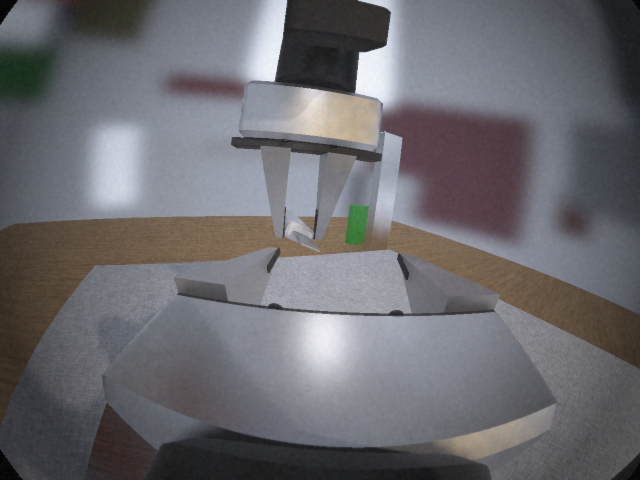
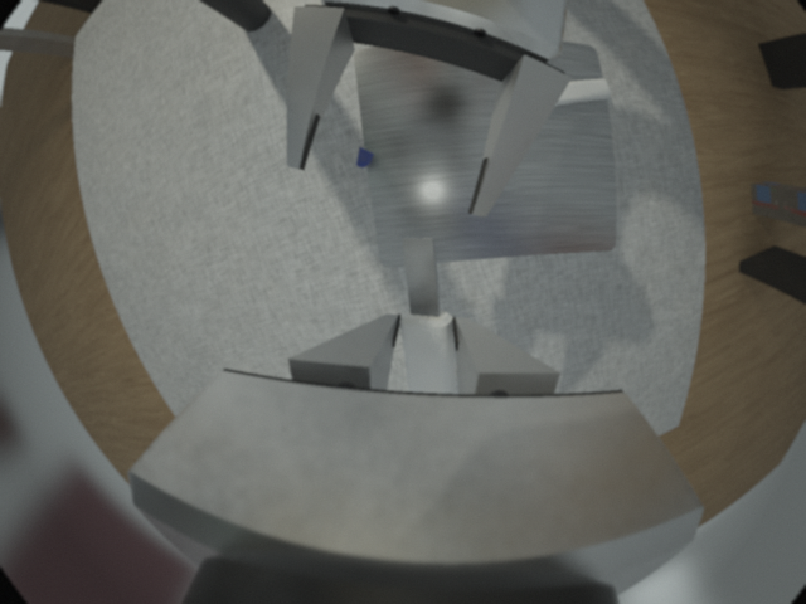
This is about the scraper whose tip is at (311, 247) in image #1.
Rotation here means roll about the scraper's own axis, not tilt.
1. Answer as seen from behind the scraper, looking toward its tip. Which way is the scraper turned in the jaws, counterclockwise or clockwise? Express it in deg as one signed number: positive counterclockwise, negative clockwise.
+21
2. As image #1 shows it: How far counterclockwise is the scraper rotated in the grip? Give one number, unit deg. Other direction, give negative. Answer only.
-21
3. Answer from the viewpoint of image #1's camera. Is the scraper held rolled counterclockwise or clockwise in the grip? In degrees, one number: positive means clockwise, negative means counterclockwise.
+21
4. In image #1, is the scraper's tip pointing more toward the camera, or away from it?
toward
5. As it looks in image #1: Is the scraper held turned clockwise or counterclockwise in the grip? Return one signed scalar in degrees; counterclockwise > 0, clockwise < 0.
-21
